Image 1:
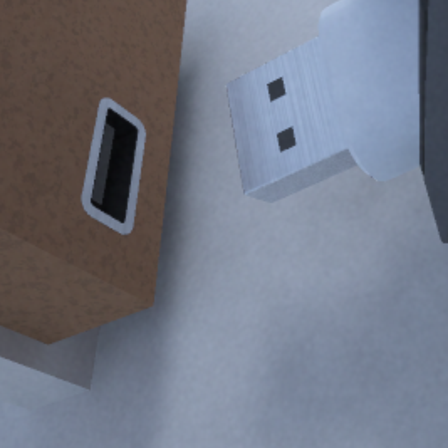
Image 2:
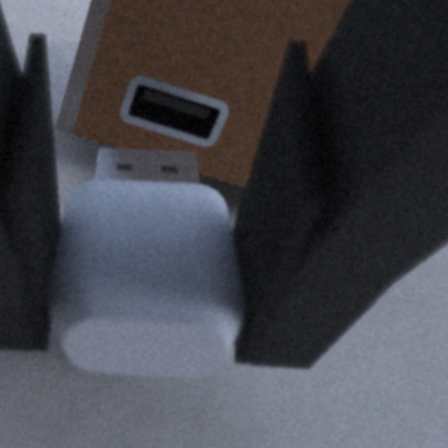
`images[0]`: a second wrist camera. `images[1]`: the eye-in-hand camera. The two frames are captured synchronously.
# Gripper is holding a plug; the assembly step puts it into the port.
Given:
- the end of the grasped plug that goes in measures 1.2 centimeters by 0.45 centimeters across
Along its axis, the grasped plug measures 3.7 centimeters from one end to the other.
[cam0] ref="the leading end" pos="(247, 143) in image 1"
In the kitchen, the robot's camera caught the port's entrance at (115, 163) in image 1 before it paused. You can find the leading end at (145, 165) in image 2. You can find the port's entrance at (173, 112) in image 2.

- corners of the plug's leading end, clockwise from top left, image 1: (223, 83), (251, 96), (271, 204), (242, 196)
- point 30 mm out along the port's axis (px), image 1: (363, 53)
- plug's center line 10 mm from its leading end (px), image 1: (332, 102)
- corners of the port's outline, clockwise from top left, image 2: (138, 83), (221, 109), (208, 140), (127, 114)
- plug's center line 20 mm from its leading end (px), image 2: (145, 247)
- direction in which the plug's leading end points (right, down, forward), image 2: [0.09, -0.57, 0.81]
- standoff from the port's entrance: 15.6 mm
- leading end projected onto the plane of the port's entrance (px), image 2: (149, 116)
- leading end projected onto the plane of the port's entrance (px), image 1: (123, 196)

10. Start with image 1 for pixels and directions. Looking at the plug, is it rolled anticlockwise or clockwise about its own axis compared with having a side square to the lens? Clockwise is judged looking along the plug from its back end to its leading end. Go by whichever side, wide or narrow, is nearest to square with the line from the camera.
clockwise

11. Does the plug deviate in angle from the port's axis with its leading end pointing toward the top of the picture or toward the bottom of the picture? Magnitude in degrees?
2° down

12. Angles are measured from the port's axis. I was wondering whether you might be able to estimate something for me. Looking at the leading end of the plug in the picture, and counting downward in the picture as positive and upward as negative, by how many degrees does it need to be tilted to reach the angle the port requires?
-2°

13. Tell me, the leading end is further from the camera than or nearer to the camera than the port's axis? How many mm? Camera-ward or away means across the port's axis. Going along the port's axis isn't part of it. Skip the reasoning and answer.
1.0 mm nearer

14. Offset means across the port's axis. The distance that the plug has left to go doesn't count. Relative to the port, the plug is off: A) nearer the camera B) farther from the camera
A

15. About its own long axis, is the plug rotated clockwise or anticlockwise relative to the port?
anticlockwise

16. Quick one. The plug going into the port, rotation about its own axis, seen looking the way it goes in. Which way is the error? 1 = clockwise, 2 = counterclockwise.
2

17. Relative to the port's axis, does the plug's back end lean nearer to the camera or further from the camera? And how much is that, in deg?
1° nearer

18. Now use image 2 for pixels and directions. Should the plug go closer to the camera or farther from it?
Closer

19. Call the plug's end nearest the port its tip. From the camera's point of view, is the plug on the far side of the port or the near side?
The far side
